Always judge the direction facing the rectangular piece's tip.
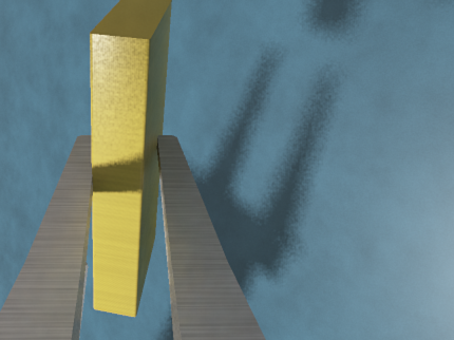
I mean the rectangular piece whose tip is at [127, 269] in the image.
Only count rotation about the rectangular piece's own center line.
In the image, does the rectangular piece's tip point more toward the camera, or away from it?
away

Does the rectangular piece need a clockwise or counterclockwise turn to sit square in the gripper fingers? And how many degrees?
clockwise, 12°
